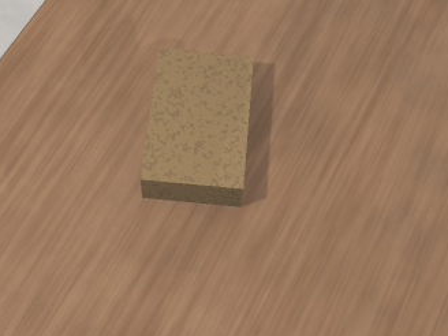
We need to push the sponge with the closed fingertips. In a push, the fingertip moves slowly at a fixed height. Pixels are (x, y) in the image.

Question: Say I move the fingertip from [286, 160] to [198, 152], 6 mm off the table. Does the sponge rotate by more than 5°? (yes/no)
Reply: yes
